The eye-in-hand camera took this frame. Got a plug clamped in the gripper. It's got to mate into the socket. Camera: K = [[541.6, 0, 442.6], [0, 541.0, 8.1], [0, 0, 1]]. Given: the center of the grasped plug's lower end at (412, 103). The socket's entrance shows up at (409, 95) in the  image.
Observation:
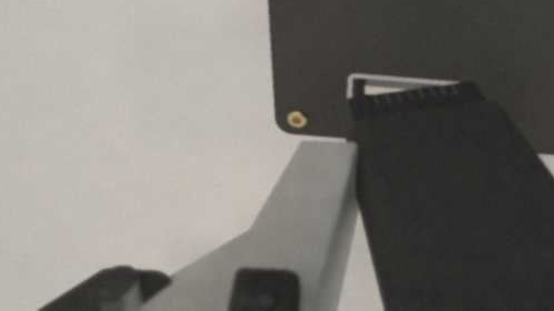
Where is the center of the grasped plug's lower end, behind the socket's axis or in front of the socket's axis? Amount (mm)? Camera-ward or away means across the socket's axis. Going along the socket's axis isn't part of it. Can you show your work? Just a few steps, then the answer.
Tip at (412, 103), socket at (409, 95)
Gap along the axis ≈ 13.2 mm
Pushed straight in, it lands at (416, 67)
Its miss has a component of 28.7 px toward the viewer
Scale that way ≈ 3.92 px/mm
Offset = 28.7 / 3.92 = 7.3 mm
=> in front, 7.3 mm
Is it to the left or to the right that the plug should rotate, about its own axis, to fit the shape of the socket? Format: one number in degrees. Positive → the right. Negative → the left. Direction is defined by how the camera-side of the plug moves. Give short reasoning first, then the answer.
Across its tip, its midline runs from (347, 112) to (473, 94)
Matched to the socket, that would run from (347, 109) to (472, 96)
So it's rolled about 2° to the left
=> 2
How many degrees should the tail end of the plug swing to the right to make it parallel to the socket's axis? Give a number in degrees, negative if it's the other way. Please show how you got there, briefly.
Tip at (412, 103)
30 mm back along its center line: (465, 213)
If it were straight, that would be at (397, 225)
The difference has a component of 66.7 px to the right
At about 7.02 px/mm, that's 66.7 / 7.02 = 9.5 mm
Its tail end leans asin(9.5 / 30) = 18° that way, so its tip points to the left
=> -18
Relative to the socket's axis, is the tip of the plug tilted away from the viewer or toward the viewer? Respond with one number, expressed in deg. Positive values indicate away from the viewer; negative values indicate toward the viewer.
4
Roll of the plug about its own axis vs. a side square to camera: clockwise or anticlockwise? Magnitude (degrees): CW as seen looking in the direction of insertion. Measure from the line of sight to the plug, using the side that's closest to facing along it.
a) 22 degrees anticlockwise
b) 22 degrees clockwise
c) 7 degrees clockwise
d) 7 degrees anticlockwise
b
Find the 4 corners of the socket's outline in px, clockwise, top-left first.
(352, 77), (468, 86), (465, 113), (351, 104)
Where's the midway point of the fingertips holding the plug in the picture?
(471, 183)
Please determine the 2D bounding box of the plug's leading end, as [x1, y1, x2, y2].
[346, 79, 473, 127]
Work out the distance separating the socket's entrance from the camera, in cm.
12.1 cm
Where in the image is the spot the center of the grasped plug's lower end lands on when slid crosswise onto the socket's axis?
(404, 133)
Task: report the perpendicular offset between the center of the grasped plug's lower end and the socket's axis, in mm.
7.4 mm
